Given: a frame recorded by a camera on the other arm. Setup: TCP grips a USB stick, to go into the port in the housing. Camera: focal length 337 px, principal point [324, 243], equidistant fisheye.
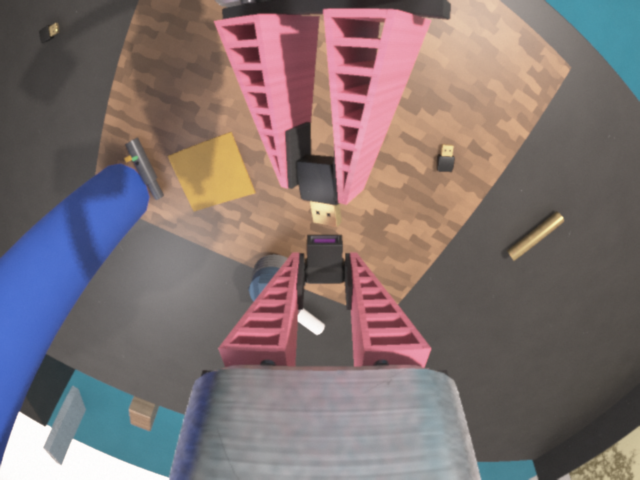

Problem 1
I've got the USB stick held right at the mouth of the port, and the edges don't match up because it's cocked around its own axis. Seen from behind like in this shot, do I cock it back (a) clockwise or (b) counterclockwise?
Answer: b

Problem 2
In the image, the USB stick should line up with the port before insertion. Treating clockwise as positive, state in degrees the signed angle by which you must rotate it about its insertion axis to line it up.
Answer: -30.9°

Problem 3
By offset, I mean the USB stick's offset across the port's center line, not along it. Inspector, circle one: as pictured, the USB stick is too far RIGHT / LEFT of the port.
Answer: Right

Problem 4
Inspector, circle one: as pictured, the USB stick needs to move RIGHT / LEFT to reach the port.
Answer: Left

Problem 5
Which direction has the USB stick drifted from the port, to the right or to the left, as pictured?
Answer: It has drifted to the right.

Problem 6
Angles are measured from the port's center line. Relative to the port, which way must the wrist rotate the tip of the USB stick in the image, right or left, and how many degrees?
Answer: Left, 7.5 degrees

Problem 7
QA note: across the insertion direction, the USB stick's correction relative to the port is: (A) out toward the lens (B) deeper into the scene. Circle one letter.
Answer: B

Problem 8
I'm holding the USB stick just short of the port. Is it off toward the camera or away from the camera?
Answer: It's off toward the camera.

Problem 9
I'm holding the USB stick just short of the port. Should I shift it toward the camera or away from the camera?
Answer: I should shift it away from the camera.
